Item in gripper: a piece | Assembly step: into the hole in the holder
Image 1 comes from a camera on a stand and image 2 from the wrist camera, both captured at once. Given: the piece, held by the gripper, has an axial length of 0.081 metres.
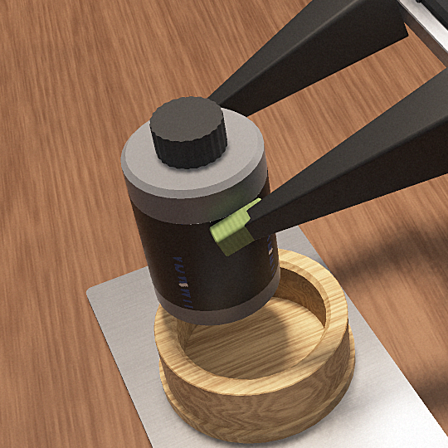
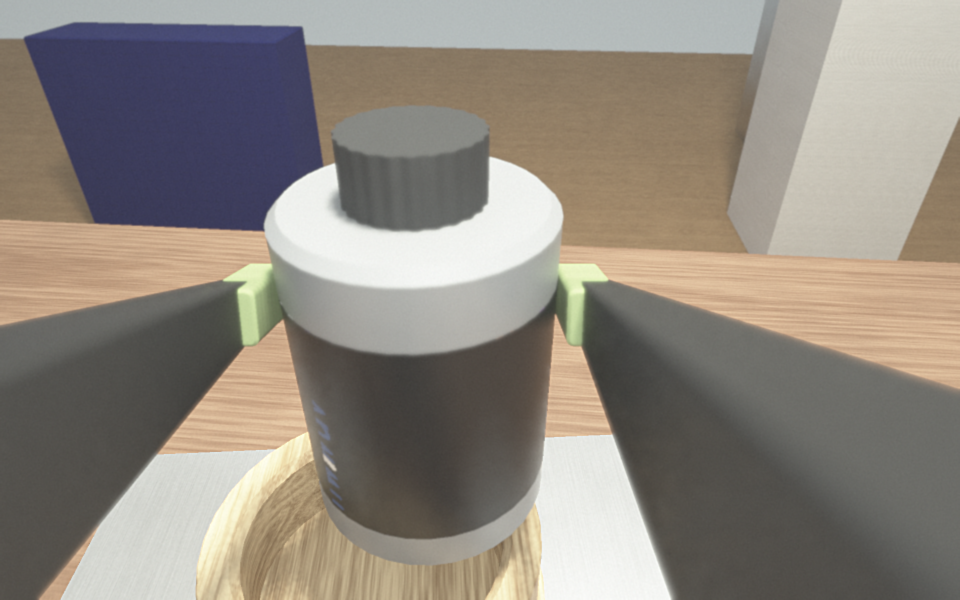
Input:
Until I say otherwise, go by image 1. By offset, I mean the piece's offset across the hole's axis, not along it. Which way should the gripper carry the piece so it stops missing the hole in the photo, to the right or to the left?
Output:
It should carry it to the right.
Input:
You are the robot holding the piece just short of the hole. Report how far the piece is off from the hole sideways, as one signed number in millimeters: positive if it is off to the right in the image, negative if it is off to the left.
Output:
-10.3 mm
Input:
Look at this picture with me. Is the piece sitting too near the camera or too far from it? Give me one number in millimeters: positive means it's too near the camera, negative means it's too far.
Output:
-11.7 mm
